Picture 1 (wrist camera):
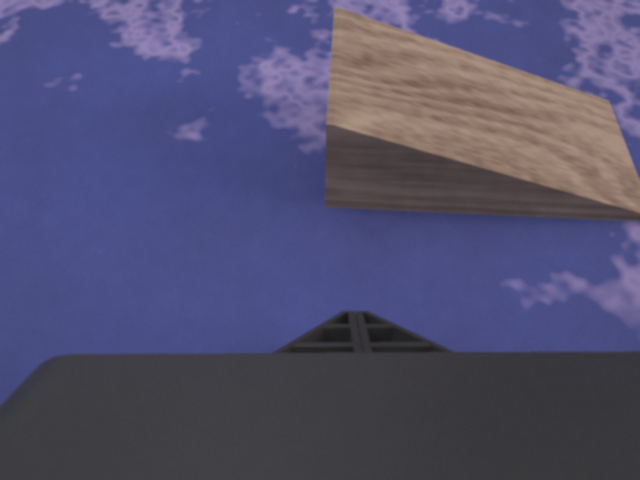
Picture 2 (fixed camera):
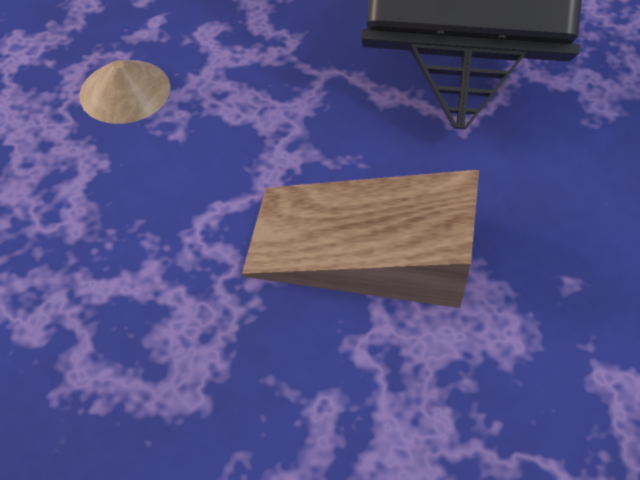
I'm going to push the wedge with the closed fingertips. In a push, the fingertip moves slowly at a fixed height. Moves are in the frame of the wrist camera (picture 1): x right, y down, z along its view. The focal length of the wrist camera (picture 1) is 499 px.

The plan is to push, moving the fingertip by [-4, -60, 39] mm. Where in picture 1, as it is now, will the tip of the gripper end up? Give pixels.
[337, 139]

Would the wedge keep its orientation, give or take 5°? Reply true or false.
false
